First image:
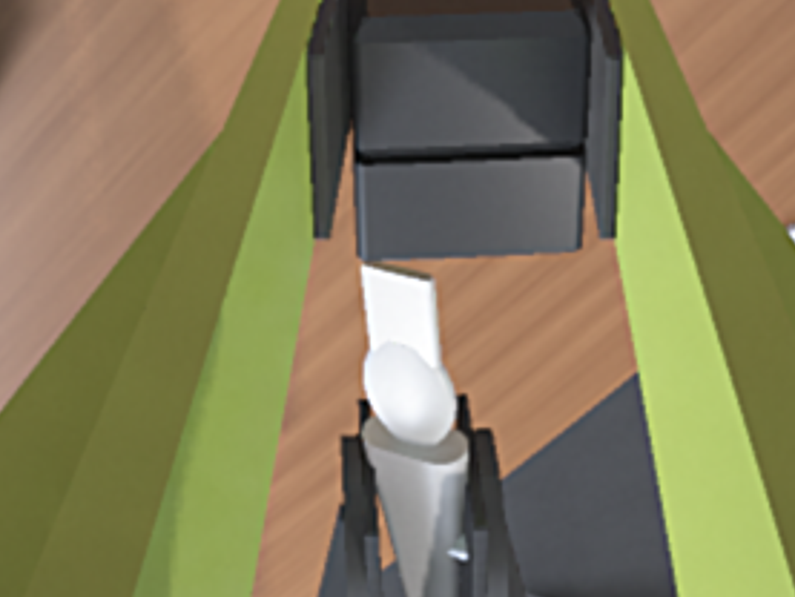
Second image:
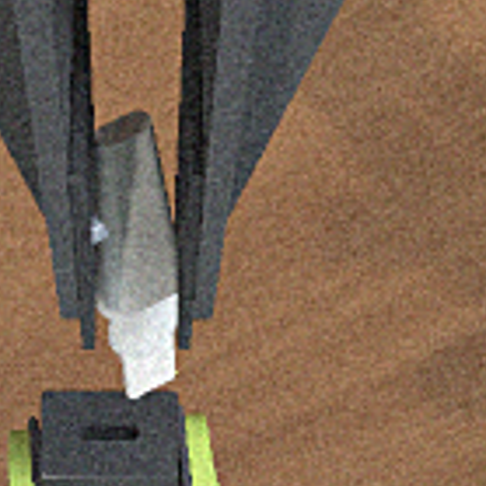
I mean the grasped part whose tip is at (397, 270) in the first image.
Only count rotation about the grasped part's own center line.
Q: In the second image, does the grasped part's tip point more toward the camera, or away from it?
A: Away

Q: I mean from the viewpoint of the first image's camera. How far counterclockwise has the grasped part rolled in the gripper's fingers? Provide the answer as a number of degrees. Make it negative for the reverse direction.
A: -28.9

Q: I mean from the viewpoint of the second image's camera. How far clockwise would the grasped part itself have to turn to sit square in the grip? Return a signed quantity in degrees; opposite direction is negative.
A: 28.9

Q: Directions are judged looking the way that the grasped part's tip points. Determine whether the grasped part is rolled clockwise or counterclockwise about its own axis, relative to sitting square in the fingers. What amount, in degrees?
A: Counterclockwise, 28.9°

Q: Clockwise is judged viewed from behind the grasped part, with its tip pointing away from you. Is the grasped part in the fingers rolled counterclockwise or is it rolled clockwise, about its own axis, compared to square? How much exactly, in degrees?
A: Counterclockwise, 28.9°
